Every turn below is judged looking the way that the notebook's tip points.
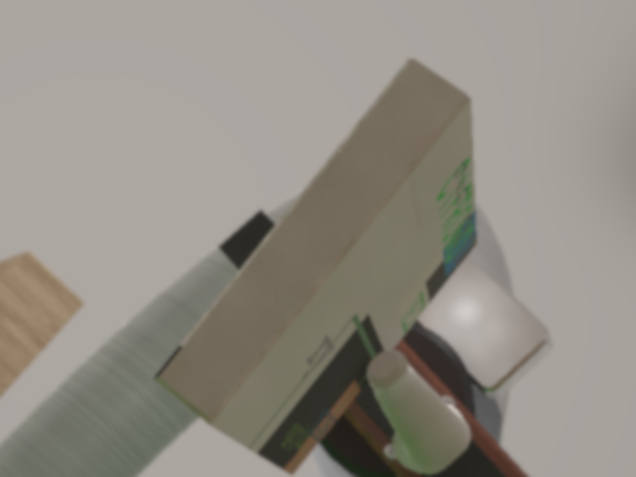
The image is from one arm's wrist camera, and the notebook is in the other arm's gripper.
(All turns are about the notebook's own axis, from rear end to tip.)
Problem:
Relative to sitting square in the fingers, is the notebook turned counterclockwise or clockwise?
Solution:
clockwise
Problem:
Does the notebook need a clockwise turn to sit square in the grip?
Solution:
no
